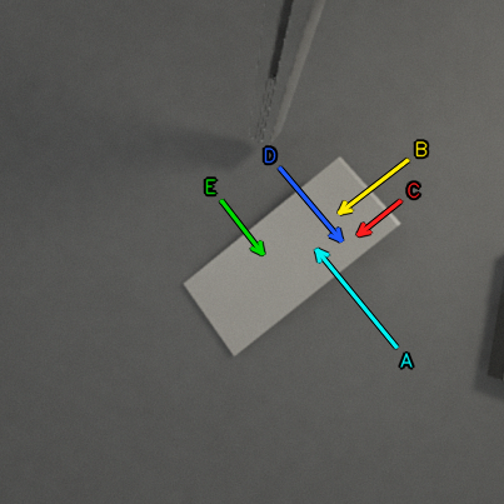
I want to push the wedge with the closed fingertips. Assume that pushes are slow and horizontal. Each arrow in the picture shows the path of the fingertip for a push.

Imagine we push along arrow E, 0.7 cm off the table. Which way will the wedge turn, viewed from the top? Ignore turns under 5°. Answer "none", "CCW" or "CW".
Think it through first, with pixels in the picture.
The push goes from (221, 201) to (262, 253).
In the picture, it goes mostly down.
The center of mass is at (307, 240).
The push's line passes left of the center of mass.
Pushing down, left of the center of mass, turns it counterclockwise.
Answer: CCW
